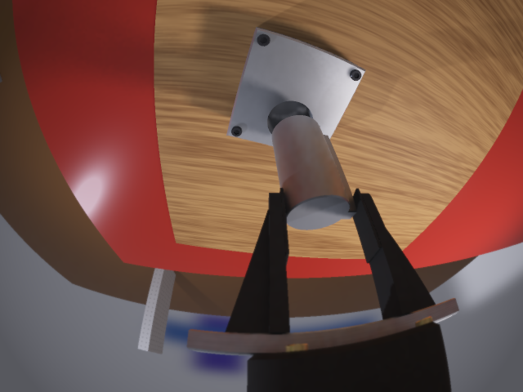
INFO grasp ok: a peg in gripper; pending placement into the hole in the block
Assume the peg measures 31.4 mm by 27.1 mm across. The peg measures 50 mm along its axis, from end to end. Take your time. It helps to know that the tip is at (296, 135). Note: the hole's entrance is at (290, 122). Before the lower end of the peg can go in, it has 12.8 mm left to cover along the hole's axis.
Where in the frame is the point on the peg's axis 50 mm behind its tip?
(318, 215)
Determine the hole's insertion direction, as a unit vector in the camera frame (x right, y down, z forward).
[0.00, -0.71, 0.70]
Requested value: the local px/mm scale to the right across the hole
1.7
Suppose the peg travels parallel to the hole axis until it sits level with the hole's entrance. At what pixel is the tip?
(293, 124)
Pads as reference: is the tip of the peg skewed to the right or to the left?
left
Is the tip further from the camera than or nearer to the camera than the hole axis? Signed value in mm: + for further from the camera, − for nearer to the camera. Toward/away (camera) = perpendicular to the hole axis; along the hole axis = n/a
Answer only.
2
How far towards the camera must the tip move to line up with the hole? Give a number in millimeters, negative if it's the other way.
2
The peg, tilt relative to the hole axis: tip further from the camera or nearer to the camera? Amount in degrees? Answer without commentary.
nearer, 11°
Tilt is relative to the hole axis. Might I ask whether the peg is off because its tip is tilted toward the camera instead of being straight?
Yes
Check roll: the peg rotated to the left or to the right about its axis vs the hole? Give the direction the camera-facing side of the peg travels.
left
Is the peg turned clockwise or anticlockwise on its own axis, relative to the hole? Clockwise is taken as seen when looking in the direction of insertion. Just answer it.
anticlockwise
